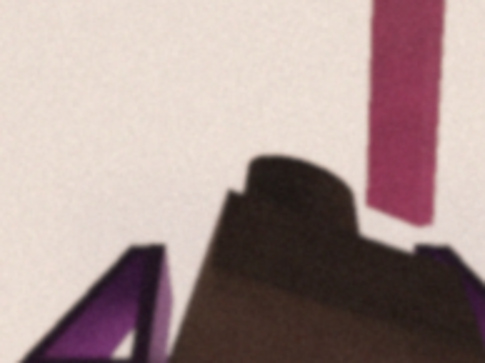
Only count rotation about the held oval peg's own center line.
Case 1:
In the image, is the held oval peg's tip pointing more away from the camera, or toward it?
away

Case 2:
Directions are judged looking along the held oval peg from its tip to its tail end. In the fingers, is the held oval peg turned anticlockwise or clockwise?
anticlockwise

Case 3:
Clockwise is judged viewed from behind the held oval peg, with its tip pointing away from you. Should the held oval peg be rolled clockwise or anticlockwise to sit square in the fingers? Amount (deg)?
20 degrees anticlockwise

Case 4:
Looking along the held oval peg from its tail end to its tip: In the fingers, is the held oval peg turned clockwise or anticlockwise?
clockwise

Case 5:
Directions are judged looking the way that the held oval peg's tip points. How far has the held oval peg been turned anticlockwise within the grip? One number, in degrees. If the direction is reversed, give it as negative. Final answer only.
-20
